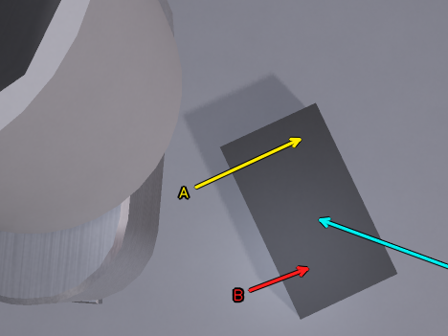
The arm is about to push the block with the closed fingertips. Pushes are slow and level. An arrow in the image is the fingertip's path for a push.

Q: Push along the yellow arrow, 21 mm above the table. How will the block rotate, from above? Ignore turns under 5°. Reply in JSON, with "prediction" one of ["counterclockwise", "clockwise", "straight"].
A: {"prediction": "clockwise"}
